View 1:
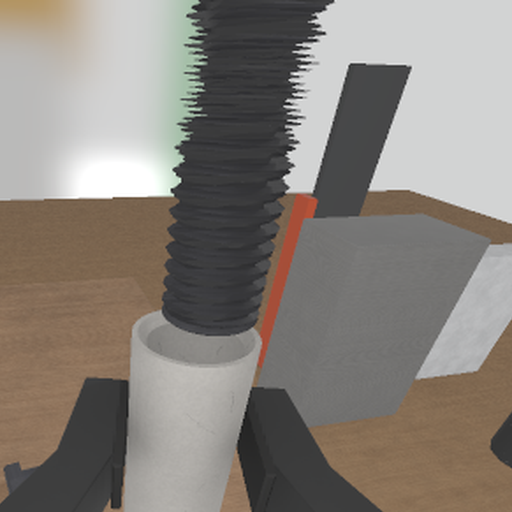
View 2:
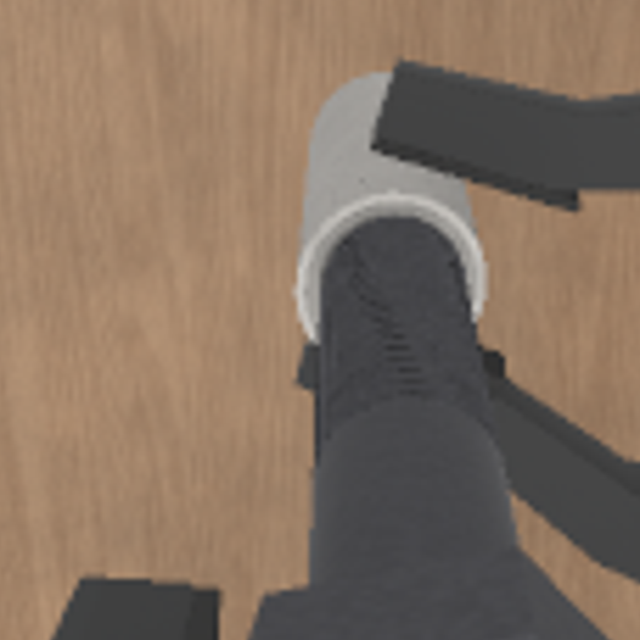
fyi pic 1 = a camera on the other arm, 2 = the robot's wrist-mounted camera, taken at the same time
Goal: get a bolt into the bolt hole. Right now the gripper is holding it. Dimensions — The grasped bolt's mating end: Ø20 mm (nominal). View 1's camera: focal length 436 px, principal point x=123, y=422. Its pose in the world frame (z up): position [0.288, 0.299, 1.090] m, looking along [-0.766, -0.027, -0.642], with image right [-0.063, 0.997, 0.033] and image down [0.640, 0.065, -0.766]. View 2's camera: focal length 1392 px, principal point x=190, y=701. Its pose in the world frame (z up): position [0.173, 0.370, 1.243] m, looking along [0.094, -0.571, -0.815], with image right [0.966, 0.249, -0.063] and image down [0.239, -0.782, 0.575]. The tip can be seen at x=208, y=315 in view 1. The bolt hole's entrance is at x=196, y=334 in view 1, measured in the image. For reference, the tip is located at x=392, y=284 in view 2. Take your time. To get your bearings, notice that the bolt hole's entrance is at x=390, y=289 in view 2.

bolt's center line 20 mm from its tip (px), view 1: x=225, y=209
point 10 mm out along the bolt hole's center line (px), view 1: x=202, y=287
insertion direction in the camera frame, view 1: [-0.03, 0.79, 0.62]
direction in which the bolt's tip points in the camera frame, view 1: [-0.03, 0.79, 0.62]
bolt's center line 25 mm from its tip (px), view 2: x=397, y=349
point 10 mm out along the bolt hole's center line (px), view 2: x=392, y=313
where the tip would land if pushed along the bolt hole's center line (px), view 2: x=391, y=274
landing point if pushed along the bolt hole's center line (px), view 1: x=205, y=333

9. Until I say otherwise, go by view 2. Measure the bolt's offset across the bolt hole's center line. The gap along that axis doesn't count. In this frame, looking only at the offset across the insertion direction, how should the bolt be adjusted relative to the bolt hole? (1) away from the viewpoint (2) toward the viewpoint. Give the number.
1

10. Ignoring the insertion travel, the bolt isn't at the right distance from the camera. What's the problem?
It's too close to the camera.

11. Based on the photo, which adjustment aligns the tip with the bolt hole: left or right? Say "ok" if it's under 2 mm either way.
ok

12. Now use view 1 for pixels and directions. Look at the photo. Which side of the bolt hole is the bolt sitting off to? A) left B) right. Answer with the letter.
B

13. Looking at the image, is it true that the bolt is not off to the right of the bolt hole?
No
